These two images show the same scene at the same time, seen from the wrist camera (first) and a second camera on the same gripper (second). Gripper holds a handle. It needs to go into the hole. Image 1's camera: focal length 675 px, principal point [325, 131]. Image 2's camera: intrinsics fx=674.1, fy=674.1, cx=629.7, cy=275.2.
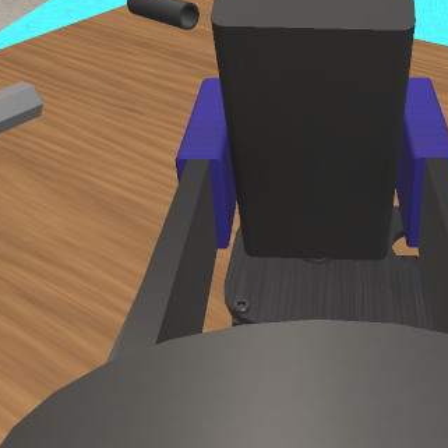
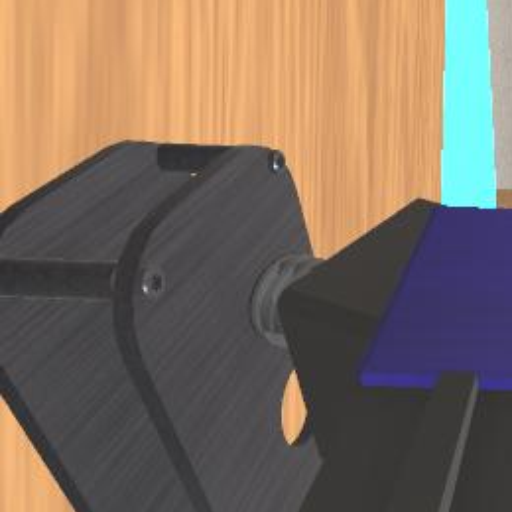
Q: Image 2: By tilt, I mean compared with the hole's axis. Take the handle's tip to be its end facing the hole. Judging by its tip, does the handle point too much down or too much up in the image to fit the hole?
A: up
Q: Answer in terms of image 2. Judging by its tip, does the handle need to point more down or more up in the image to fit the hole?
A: down
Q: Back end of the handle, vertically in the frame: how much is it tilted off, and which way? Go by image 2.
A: 14°, down
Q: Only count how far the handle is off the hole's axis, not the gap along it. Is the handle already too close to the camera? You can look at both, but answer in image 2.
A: Yes
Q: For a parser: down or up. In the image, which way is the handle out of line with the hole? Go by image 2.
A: up
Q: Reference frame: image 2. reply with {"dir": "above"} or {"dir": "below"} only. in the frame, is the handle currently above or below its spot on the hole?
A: {"dir": "above"}
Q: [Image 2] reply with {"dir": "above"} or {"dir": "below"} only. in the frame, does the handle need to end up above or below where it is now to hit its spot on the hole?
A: {"dir": "below"}
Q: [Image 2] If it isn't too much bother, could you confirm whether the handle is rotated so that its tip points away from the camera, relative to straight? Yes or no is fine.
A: Yes
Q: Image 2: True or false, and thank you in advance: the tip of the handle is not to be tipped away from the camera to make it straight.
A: True
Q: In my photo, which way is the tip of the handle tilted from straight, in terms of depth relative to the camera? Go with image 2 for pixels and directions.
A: Away from the camera
